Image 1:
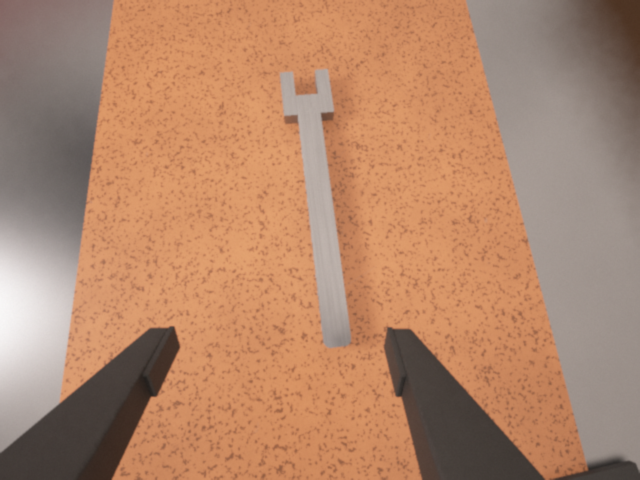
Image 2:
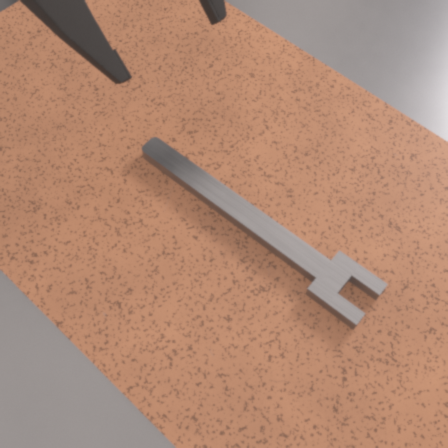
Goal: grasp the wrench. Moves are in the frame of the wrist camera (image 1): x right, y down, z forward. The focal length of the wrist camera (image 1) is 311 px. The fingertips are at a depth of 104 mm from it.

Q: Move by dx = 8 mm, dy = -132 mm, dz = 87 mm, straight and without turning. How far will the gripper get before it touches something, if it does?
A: All the way

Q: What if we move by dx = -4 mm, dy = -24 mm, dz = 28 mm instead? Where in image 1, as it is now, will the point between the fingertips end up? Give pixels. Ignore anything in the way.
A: (280, 260)

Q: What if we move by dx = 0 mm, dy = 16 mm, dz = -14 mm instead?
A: (276, 407)

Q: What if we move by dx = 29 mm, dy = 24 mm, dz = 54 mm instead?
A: (352, 349)

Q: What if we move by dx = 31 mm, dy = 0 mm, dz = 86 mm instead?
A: (350, 292)

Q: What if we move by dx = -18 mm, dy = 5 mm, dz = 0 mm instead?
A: (227, 350)

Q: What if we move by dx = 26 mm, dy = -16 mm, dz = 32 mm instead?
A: (350, 276)

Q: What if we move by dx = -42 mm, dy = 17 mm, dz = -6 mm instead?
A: (145, 397)
